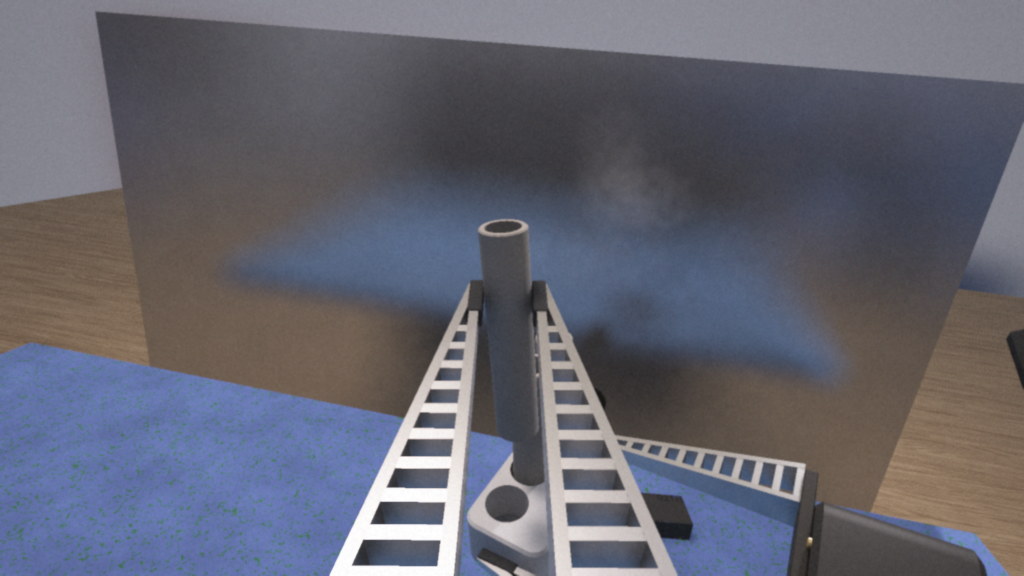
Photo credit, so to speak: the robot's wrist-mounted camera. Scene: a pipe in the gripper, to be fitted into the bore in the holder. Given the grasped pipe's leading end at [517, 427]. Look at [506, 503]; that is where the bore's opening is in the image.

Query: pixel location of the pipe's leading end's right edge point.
[538, 426]
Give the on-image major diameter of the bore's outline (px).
44 px
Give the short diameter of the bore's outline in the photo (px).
37 px
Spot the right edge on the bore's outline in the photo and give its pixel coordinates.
[528, 502]
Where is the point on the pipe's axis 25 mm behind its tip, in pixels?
[514, 379]
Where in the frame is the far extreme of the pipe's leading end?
[517, 414]
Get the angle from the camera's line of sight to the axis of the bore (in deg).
38°
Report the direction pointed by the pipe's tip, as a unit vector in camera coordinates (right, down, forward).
[0.06, 0.91, 0.42]
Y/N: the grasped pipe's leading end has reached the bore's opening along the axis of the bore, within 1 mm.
No
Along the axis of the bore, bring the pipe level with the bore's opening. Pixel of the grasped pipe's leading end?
[519, 508]
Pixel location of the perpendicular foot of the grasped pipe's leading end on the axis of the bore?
[504, 422]
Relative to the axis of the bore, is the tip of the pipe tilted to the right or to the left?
Right
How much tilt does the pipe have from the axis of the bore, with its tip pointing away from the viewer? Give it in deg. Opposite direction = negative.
-5
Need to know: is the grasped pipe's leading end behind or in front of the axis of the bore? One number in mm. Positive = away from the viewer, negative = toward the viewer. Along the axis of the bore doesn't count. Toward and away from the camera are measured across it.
-3.3
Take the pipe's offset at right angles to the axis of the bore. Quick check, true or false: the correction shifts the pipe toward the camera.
False
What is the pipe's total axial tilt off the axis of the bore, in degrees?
6°
